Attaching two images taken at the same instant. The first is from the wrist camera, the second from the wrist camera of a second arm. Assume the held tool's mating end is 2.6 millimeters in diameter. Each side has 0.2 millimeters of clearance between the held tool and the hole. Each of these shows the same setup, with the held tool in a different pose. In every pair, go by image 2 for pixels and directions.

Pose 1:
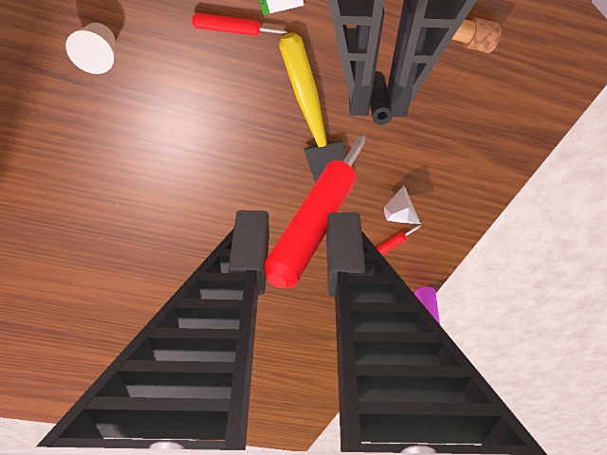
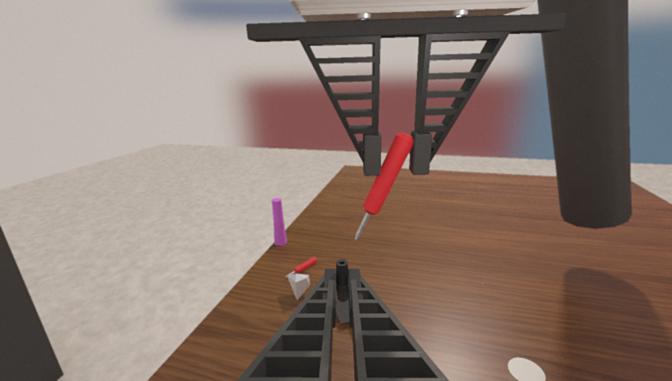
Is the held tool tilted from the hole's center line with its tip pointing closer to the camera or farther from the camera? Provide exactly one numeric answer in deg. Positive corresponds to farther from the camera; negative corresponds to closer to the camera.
-3
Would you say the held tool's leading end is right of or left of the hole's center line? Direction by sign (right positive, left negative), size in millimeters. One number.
7.3

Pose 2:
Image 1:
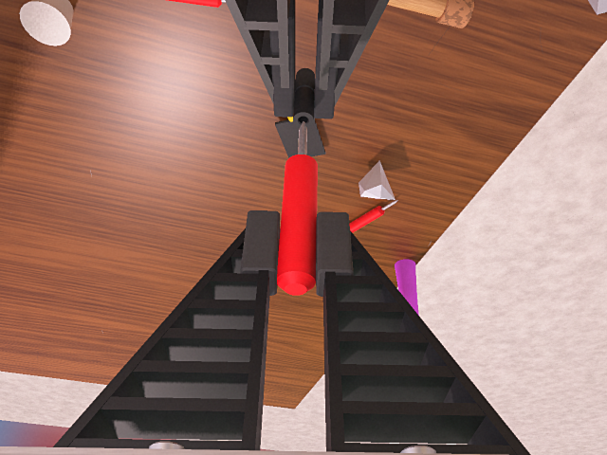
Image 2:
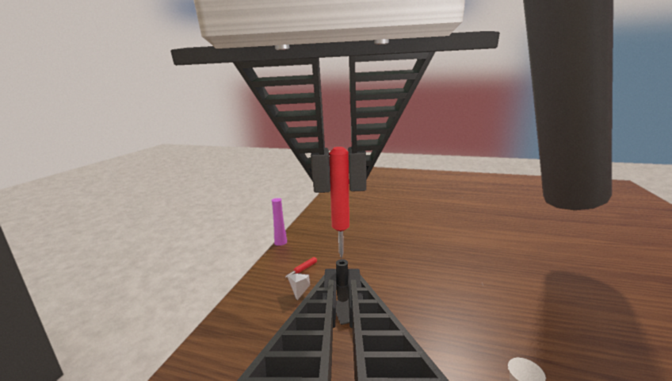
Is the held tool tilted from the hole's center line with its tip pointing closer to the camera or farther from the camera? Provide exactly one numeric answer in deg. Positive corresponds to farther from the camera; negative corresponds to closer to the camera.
0
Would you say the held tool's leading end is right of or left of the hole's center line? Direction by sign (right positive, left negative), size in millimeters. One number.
-0.2

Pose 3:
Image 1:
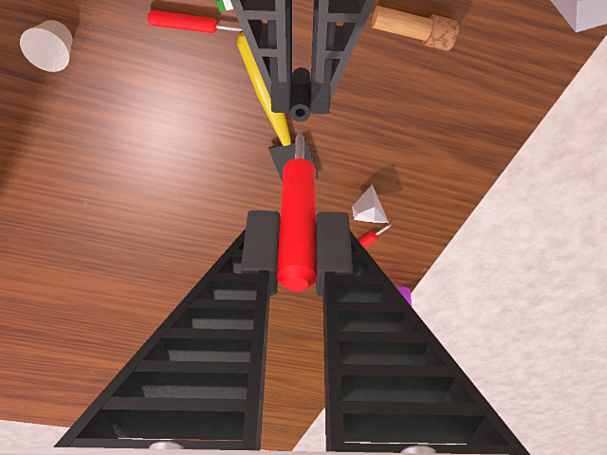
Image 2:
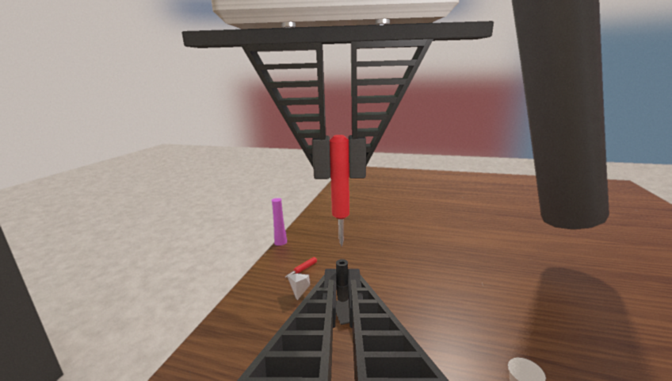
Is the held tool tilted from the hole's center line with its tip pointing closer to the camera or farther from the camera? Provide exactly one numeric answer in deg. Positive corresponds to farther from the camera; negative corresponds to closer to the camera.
0
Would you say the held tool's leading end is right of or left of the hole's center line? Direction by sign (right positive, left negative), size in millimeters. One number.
0.0

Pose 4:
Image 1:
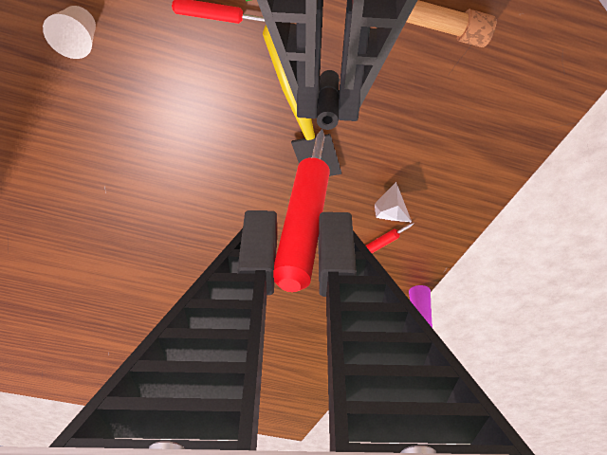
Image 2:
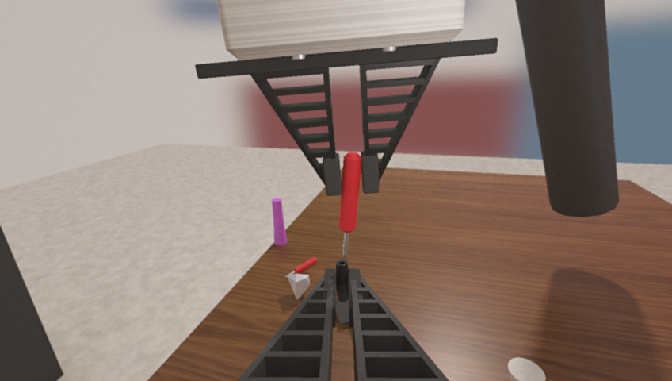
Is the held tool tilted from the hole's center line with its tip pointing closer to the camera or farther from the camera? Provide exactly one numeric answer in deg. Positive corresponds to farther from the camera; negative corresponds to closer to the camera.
0
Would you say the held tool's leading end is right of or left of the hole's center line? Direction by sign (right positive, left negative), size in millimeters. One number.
1.5

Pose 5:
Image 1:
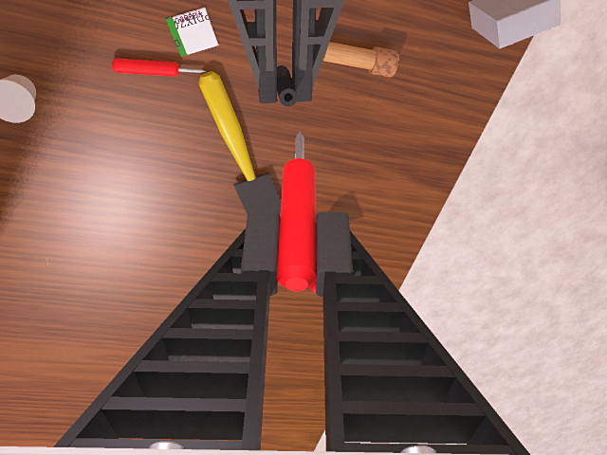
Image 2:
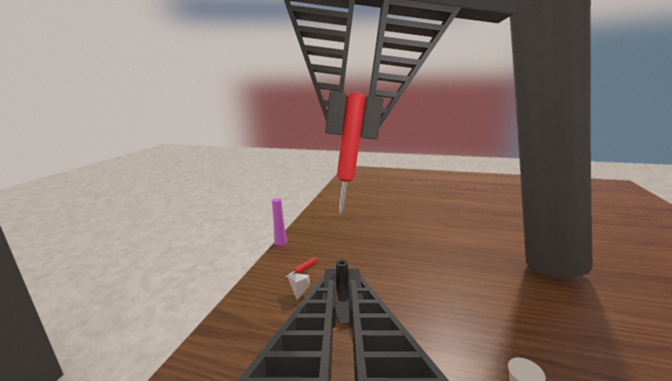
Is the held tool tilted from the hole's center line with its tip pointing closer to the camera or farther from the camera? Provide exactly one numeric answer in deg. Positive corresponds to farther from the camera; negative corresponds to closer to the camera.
-9
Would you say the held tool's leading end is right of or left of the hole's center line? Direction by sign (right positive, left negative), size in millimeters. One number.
-0.1

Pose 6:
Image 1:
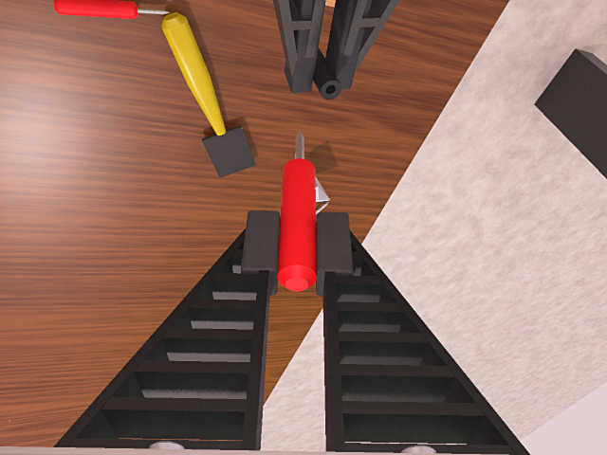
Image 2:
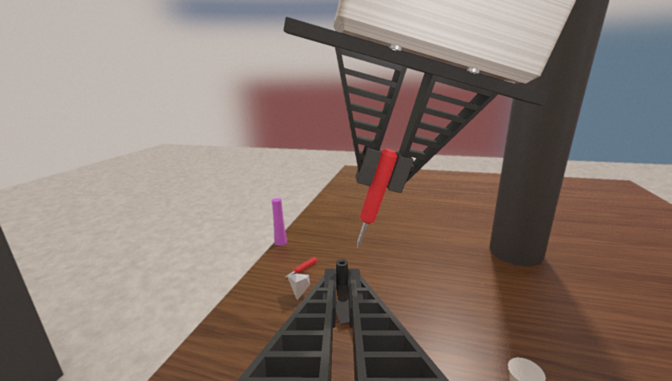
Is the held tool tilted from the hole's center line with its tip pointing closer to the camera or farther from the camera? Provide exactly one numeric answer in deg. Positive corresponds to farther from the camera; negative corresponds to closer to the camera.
1
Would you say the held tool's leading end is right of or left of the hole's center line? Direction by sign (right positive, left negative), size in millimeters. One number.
9.1
